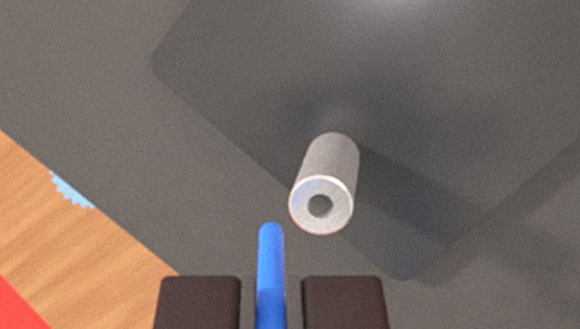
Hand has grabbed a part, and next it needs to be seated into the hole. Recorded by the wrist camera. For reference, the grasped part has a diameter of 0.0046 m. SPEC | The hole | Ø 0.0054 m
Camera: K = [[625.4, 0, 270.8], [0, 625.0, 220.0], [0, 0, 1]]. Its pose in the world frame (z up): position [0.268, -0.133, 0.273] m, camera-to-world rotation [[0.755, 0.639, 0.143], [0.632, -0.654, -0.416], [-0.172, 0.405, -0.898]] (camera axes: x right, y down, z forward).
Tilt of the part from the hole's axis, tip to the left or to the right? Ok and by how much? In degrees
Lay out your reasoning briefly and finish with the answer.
Tip at x=271, y=232
30 mm back along its center line: x=271, y=314
If it were straight, that would be at x=237, y=314
The difference has a component of 31.5 px to the right
At about 6.47 px/mm, that's 31.5 / 6.47 = 4.9 mm
Its back end leans asin(4.9 / 30) = 9° that way, so its tip points to the left
=> Left, 9°
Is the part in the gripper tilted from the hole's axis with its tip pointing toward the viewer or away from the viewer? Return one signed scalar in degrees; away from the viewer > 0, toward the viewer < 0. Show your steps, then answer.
Tip at x=271, y=232
30 mm back along its center line: x=271, y=314
If it were straight, that would be at x=237, y=314
The difference has a component of 9.5 px toward the viewer
At about 5.38 px/mm, that's 9.5 / 5.38 = 1.8 mm
Its back end leans asin(1.8 / 30) = 3° that way, so its tip points away from the viewer
=> 3
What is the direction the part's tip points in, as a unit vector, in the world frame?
[-0.12, -0.12, -0.98]
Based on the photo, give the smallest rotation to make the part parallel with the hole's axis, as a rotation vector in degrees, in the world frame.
[7, -7, 0]
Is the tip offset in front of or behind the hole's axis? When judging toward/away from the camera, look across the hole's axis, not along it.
Behind
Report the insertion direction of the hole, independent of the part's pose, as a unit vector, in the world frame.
[0.00, 0.00, -1.00]
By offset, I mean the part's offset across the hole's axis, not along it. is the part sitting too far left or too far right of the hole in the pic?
too far left
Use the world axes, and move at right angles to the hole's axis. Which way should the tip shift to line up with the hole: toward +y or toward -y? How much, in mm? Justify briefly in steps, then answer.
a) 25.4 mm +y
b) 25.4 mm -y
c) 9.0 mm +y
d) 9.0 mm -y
Move to the right ≈ 7.6 mm, along [0.91, 0.40, 0.00]
Move away from the viewer ≈ -6.5 mm, along [0.40, -0.91, 0.00]
y: 7.6 × 0.4 + -6.5 × -0.91 = 9.0 mm
=> c
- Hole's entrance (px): x=320, y=206
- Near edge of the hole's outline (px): x=324, y=194
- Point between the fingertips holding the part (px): x=271, y=313
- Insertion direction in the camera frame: [0.17, -0.41, 0.90]
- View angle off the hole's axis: 23°
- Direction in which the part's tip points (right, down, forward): [0.00, -0.40, 0.92]
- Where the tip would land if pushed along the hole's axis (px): x=275, y=221
